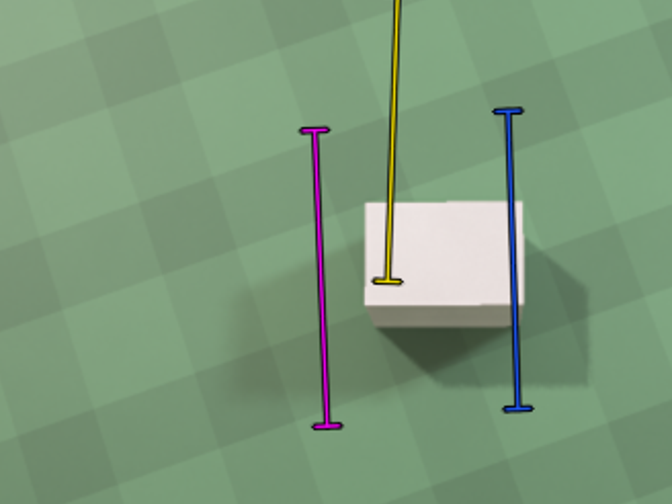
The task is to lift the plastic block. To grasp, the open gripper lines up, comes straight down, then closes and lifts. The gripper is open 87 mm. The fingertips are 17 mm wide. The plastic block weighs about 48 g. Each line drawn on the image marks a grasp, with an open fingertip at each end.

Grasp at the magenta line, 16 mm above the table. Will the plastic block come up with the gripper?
No.
